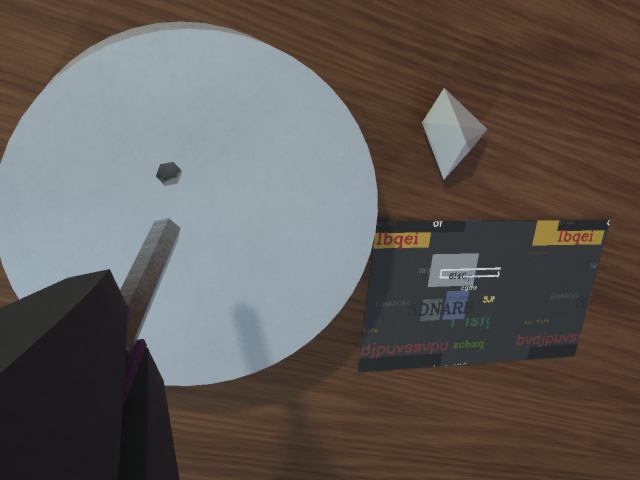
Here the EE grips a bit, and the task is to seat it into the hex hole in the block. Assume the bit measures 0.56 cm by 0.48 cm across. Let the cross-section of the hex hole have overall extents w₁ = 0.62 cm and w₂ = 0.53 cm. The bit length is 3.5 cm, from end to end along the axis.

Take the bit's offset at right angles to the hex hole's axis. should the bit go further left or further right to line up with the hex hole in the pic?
further right
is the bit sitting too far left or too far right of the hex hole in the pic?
too far left
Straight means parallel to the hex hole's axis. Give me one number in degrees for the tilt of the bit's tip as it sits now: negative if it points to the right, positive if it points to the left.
-16°
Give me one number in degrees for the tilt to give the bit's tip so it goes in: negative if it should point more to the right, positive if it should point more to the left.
+16°
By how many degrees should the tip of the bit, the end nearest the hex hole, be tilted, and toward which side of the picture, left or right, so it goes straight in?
16° to the left
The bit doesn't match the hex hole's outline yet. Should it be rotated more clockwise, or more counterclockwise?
It should be rotated more clockwise.
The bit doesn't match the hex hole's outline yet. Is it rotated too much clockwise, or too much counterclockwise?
It's rotated too much counterclockwise.
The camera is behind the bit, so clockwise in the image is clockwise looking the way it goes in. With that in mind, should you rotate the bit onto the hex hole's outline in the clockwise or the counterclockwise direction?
Rotate it in the clockwise direction.
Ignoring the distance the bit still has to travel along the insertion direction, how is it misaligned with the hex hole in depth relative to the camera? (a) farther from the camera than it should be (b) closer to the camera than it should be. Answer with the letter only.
a
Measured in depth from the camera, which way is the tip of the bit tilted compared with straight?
Toward the camera
